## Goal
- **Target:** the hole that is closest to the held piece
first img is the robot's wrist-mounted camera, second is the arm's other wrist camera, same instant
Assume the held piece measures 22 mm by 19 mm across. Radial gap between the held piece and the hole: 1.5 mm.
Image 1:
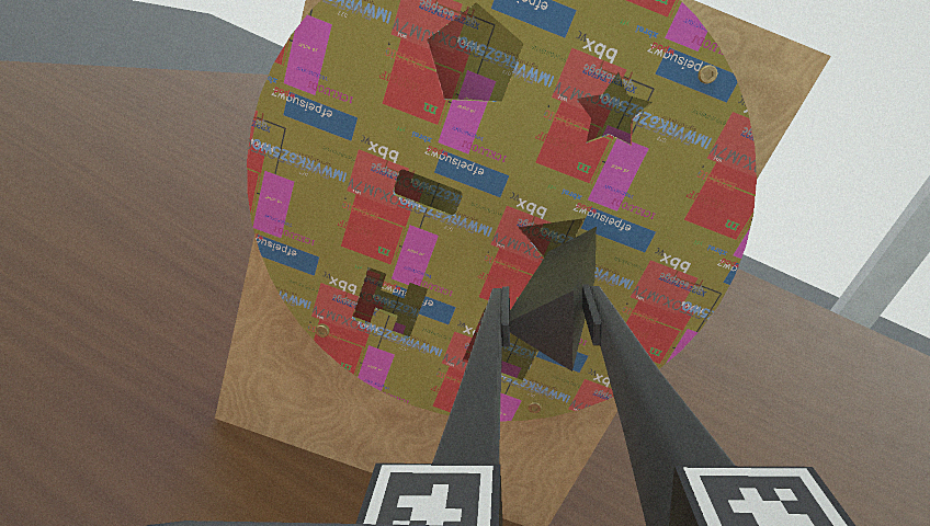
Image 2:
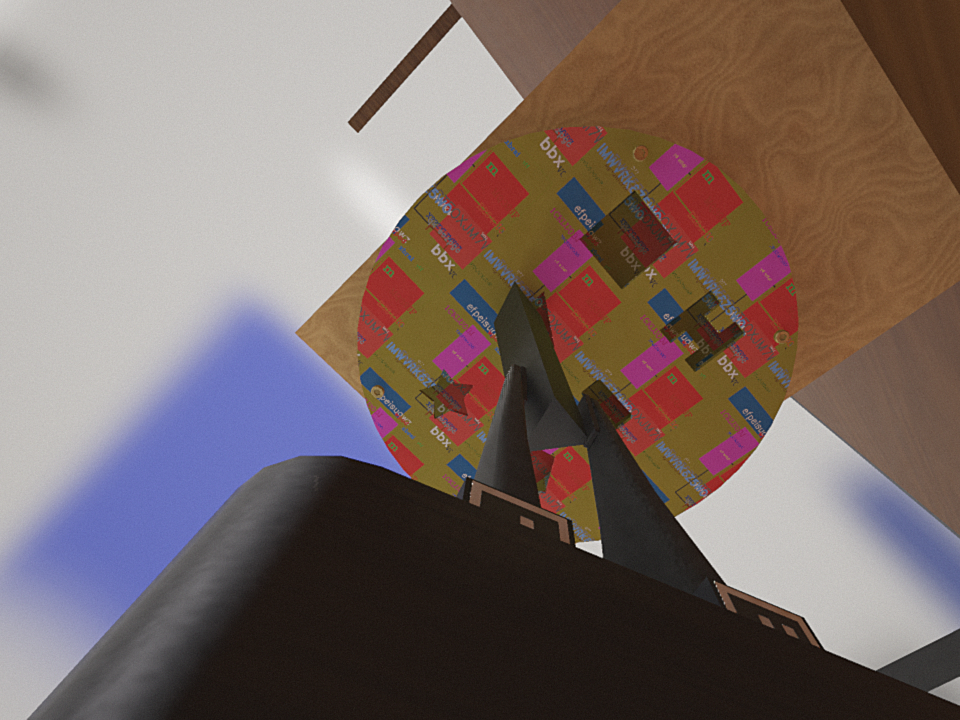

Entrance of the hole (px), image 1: (553, 240)
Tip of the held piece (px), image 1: (579, 252)
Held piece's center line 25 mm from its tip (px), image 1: (573, 268)
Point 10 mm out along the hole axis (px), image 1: (554, 249)
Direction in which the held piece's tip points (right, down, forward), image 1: [0.29, -0.24, 0.93]
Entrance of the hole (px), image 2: (532, 323)
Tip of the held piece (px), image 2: (516, 307)
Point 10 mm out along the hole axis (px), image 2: (533, 329)
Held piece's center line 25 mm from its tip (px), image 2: (524, 333)
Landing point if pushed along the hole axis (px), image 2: (516, 305)
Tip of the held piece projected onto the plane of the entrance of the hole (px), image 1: (578, 250)
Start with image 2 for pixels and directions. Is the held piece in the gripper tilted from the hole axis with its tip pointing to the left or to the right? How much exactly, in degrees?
Left, 7°
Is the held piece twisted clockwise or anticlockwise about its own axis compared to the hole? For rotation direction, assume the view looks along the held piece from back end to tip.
Anticlockwise
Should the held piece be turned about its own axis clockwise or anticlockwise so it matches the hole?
Clockwise
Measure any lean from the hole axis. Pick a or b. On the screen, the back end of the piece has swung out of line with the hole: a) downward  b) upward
a
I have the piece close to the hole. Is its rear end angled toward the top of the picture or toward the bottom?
Bottom
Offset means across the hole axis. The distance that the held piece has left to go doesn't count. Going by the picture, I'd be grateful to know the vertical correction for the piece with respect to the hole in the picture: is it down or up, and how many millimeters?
Down, 8 mm
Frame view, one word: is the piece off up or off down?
up
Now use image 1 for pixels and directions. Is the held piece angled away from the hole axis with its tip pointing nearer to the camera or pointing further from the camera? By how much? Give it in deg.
Further, 11°
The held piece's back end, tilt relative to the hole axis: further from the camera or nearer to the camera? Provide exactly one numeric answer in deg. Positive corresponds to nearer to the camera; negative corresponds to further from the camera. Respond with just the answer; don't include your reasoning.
11
